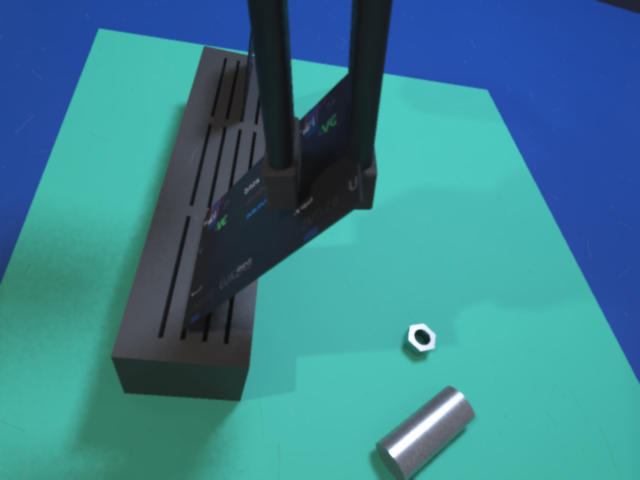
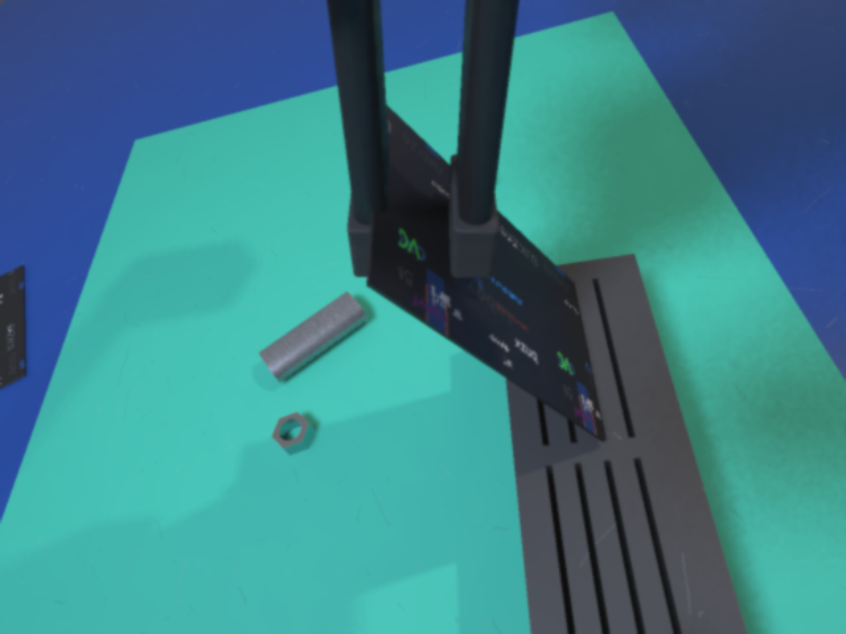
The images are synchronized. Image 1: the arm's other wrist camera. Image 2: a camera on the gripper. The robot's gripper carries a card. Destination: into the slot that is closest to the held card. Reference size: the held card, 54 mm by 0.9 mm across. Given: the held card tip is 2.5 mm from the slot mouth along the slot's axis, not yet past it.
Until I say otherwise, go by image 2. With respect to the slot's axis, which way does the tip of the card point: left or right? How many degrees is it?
right, 28°
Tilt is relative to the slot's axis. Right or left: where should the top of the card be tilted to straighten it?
right
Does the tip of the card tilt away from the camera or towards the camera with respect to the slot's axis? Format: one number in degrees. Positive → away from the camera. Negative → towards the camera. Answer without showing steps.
5
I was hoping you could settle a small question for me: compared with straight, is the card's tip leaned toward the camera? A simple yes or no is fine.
No
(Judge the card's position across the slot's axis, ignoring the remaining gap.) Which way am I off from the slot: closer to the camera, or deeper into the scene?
Closer to the camera.
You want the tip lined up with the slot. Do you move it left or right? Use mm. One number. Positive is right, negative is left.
-0.3
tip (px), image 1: [196, 265]
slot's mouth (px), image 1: [195, 273]
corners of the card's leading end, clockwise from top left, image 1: [205, 214], [207, 215], [185, 326], [183, 326]
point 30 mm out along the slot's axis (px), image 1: [196, 224]
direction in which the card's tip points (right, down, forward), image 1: [-0.66, 0.46, 0.59]
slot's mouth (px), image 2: [585, 353]
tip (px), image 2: [586, 354]
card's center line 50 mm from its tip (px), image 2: [482, 268]
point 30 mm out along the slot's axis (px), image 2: [584, 290]
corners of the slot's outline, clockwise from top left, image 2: [568, 283], [574, 282], [606, 438], [599, 438]
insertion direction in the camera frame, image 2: [0.22, 0.58, 0.78]
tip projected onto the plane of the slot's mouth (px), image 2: [586, 359]
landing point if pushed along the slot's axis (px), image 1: [196, 269]
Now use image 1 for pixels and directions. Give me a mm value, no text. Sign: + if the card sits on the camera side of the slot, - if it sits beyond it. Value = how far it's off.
-1.9
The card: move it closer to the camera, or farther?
Closer
